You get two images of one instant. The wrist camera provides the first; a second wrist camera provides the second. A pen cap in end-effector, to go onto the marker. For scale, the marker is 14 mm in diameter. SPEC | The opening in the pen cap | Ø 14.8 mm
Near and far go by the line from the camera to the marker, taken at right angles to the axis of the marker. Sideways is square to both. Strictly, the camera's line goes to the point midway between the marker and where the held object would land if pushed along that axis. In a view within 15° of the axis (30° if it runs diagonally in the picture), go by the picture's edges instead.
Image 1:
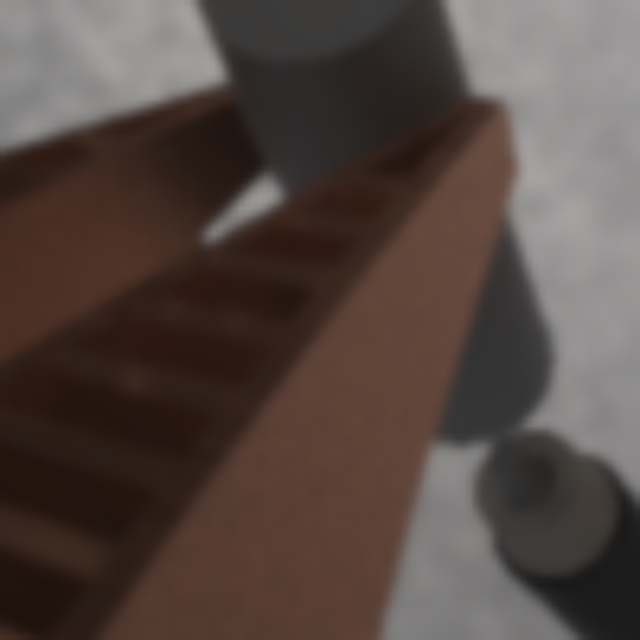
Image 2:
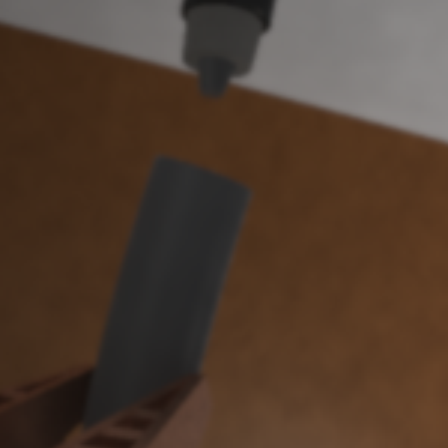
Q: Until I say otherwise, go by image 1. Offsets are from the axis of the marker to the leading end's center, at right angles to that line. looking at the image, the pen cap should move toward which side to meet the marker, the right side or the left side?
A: the left side

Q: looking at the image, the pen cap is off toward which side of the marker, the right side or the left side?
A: the right side

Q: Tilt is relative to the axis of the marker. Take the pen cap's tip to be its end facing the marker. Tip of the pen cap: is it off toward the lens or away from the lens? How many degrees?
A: Away from the lens, 12°

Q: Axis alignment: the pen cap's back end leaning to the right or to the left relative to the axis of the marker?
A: Right

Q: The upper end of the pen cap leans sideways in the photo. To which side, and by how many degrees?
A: Right, 8°

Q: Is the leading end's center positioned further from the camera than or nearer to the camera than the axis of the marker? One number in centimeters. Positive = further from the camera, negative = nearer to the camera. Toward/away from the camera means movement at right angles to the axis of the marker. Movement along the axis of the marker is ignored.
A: 0.08
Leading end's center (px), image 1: [465, 362]
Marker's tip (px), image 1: [503, 455]
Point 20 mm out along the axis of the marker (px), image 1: [411, 345]
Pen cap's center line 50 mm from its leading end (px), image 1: [327, 14]
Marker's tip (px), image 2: [211, 93]
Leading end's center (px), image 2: [204, 173]
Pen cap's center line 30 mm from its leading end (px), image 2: [152, 347]
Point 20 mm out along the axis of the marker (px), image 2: [194, 212]
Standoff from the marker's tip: 1.28 cm
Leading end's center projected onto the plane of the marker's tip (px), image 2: [215, 100]
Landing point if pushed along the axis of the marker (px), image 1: [521, 431]
